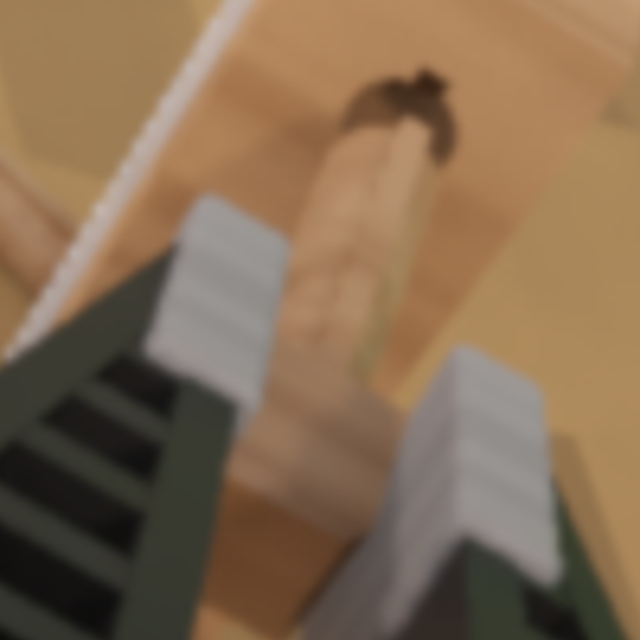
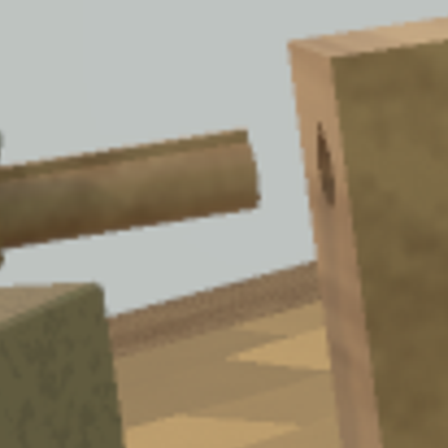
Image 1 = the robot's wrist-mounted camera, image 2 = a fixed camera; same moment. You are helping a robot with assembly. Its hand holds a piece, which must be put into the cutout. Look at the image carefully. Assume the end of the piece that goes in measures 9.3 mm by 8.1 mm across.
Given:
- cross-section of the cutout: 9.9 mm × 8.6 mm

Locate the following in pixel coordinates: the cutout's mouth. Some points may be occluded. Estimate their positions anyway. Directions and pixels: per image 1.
x=399, y=130
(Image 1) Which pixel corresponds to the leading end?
x=381, y=177
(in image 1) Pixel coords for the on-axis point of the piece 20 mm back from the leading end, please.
x=323, y=331
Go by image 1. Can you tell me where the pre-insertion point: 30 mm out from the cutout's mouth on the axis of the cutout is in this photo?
x=314, y=354
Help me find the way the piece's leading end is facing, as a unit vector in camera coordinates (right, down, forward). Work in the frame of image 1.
[0.17, -0.44, 0.88]
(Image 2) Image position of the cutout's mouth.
x=325, y=170
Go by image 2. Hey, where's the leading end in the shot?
x=251, y=174
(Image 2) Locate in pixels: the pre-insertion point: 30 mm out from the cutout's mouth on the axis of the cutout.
x=69, y=211
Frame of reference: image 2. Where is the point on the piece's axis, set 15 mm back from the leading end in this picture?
x=123, y=194
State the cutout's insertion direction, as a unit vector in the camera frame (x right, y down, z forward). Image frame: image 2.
[0.97, -0.15, 0.19]
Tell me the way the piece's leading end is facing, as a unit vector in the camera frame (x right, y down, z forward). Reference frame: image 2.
[0.97, -0.15, 0.19]
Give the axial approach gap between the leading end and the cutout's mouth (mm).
9 mm
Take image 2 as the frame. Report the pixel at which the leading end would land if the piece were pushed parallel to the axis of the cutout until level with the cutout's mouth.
x=324, y=162
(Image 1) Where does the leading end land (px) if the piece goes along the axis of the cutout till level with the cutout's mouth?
x=403, y=119
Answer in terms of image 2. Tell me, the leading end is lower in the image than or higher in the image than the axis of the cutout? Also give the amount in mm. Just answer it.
Higher, 1 mm
